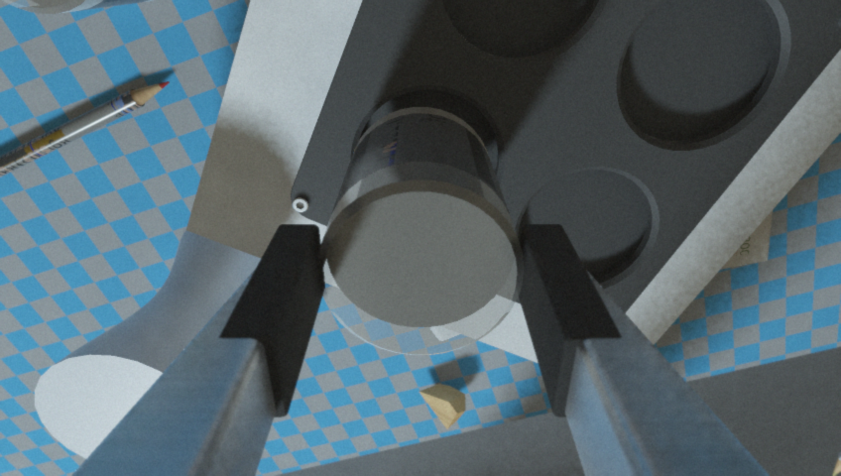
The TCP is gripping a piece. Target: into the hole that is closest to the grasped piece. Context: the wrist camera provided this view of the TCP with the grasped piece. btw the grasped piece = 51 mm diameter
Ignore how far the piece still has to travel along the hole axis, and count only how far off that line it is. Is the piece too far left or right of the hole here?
left

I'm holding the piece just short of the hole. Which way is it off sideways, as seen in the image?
Left.

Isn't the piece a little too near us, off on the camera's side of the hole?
No

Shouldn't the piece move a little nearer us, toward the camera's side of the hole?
Yes
